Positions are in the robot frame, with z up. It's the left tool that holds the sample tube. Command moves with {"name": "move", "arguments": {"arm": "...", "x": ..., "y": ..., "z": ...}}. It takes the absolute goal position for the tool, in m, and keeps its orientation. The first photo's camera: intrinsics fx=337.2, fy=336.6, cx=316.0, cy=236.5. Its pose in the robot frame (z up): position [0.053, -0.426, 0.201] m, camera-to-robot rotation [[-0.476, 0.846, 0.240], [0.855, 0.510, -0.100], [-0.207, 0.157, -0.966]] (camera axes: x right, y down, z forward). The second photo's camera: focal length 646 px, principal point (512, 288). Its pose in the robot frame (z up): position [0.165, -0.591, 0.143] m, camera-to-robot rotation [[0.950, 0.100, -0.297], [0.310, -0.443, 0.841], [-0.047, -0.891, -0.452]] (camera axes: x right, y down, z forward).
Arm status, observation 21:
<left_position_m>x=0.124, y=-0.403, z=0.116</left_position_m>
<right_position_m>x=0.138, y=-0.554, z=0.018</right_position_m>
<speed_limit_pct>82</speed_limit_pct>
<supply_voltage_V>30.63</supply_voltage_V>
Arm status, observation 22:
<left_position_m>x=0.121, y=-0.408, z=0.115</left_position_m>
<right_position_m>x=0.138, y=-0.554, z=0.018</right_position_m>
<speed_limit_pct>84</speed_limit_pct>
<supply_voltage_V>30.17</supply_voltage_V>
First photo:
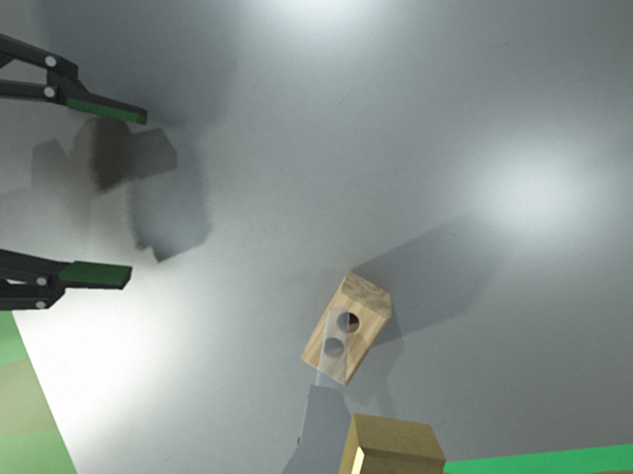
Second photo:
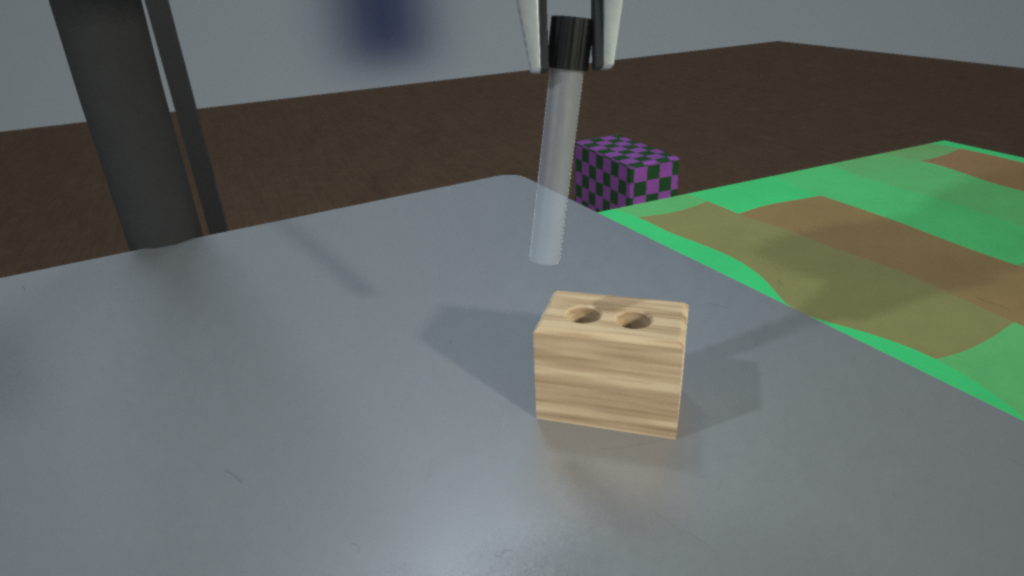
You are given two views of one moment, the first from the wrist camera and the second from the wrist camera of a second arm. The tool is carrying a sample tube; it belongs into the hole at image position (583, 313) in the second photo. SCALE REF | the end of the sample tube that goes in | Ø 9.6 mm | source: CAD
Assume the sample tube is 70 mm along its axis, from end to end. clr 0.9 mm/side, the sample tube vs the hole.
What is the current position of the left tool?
x=0.121, y=-0.408, z=0.115
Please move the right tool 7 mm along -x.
{"name": "move", "arguments": {"arm": "right", "x": 0.131, "y": -0.554, "z": 0.018}}
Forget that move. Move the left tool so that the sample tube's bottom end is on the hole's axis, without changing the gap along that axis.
{"name": "move", "arguments": {"arm": "left", "x": 0.132, "y": -0.400, "z": 0.115}}
